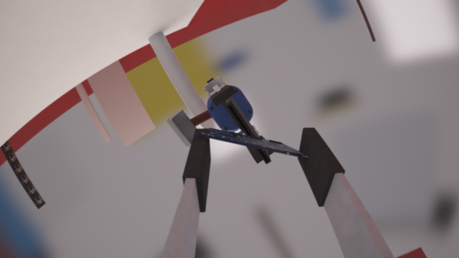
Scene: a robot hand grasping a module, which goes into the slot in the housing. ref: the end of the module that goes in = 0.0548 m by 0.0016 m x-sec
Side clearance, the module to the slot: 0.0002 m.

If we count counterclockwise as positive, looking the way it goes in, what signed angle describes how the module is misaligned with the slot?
44°

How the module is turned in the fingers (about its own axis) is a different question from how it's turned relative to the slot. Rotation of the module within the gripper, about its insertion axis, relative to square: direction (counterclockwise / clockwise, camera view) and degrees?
clockwise, 13°

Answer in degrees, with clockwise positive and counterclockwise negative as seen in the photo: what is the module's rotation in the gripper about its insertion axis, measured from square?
+13°

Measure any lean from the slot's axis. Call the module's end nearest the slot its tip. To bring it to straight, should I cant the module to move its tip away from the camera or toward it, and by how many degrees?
Tip toward the camera, 15°

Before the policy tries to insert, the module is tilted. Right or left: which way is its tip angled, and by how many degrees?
Left, 3 degrees

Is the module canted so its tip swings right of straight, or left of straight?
Left

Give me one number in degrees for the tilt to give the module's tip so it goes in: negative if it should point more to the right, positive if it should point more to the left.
-3°

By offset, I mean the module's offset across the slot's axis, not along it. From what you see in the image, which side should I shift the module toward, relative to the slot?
The right

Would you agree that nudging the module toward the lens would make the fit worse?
Yes

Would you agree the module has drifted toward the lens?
Yes

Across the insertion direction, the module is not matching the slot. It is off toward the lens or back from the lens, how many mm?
Toward the lens, 1 mm.
